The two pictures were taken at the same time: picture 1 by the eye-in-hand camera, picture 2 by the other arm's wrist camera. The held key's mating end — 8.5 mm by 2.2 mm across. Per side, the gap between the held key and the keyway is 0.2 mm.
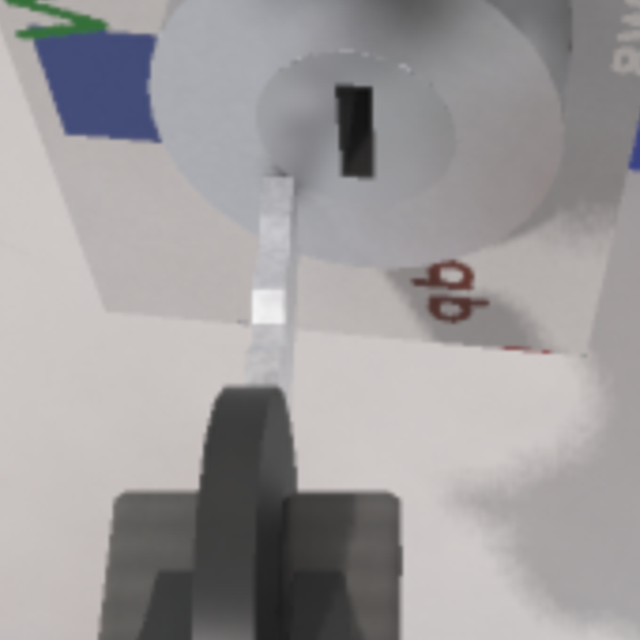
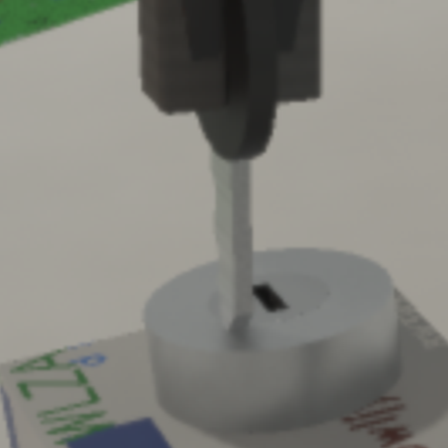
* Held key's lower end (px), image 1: (280, 189)
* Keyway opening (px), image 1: (356, 133)
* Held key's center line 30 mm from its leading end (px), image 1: (260, 542)
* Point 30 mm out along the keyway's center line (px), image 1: (291, 500)
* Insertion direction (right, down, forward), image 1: [0.11, -0.90, 0.42]
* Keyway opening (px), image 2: (268, 298)
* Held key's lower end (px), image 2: (234, 325)
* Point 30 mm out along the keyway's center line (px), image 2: (234, 52)
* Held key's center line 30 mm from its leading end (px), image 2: (227, 72)
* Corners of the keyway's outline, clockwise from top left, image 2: (247, 287), (267, 282), (289, 308), (269, 313)
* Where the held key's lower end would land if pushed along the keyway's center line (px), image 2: (234, 328)
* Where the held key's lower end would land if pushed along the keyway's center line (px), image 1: (281, 186)
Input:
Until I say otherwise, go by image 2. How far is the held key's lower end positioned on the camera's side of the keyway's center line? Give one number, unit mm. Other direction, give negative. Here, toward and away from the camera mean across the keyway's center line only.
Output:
7.4
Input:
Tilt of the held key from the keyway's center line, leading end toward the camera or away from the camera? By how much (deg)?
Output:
Toward, 1 degree
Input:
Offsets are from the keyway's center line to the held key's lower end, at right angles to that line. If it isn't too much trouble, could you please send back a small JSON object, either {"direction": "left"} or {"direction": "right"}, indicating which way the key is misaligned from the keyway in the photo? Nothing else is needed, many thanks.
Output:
{"direction": "left"}
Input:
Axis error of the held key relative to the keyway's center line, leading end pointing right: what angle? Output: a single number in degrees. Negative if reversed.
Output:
-6
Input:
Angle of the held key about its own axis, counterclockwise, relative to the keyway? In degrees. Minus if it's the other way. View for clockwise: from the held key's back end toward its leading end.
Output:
0
